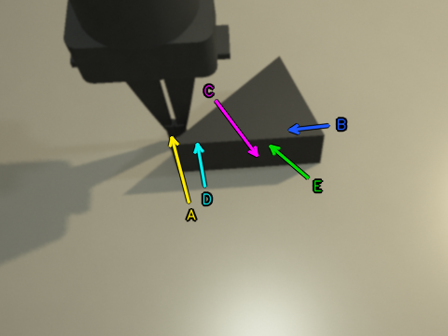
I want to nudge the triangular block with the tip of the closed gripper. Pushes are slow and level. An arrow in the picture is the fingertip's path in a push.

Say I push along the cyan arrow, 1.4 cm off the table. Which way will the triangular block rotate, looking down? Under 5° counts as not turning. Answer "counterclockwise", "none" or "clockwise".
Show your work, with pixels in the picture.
The push goes from (204, 186) to (197, 144).
In the picture, it goes mostly up.
The center of mass is at (259, 125). Projected to the push's height, it's at (259, 131).
The push's line passes left of the center of mass.
Pushing up, left of the center of mass, turns it clockwise.
Answer: clockwise
